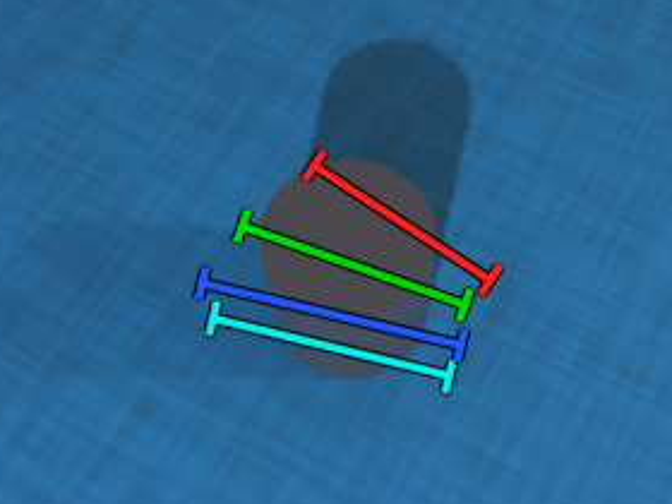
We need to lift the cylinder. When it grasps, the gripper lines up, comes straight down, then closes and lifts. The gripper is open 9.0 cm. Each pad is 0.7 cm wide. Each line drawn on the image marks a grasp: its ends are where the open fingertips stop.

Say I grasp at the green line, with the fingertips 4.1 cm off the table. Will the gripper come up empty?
No.
